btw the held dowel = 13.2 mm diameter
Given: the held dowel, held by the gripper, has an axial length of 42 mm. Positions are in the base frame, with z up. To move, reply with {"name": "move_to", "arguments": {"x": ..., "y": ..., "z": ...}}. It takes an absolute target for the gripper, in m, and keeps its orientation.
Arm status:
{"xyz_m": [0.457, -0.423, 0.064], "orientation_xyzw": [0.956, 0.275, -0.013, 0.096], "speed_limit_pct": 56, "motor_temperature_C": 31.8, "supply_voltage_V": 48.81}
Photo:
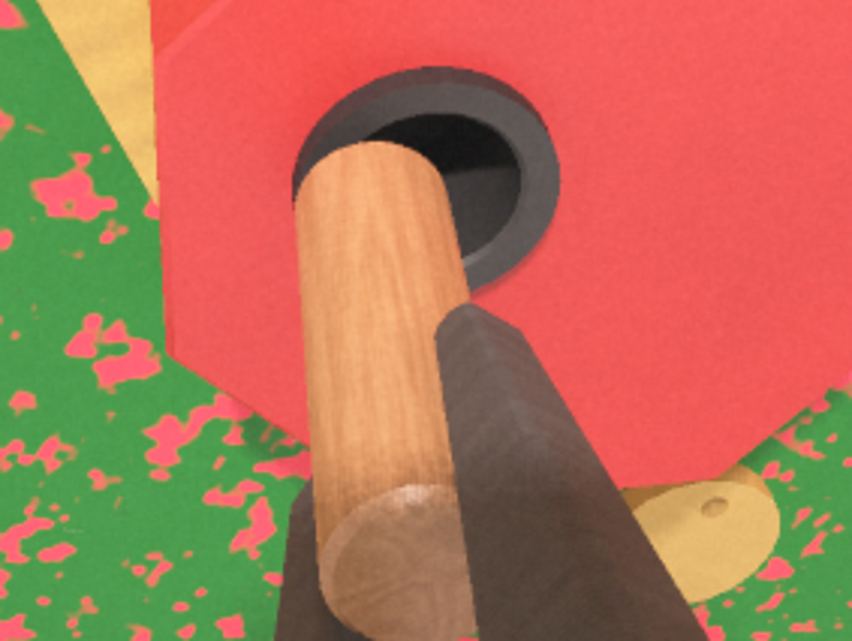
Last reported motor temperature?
31.8 C

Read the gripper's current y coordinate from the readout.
-0.423 m

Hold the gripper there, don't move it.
{"name": "move_to", "arguments": {"x": 0.457, "y": -0.423, "z": 0.064}}
